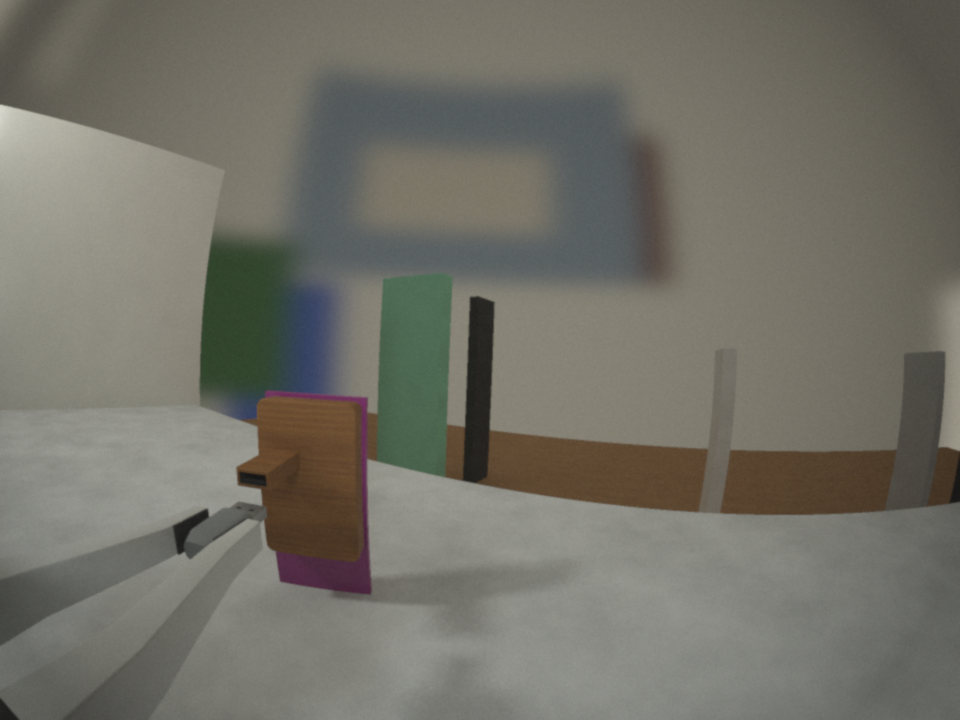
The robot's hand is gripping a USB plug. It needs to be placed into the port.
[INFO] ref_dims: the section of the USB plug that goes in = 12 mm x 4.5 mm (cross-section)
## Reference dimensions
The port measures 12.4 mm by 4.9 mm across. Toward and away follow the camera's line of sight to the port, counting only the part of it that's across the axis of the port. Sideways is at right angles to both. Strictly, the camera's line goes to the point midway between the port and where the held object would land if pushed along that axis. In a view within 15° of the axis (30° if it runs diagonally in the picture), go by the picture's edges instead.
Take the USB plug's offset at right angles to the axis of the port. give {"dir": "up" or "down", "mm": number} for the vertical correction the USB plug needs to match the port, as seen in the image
{"dir": "up", "mm": 9.0}

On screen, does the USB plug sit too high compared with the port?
No

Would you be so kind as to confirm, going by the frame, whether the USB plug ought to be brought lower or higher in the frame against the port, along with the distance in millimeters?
Higher, 9.0 mm
